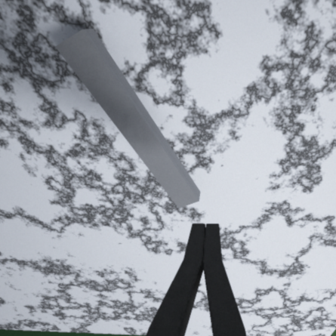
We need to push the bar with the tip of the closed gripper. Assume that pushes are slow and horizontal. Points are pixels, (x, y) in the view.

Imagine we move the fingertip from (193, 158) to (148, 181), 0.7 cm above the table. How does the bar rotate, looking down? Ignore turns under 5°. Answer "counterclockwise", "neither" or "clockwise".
clockwise
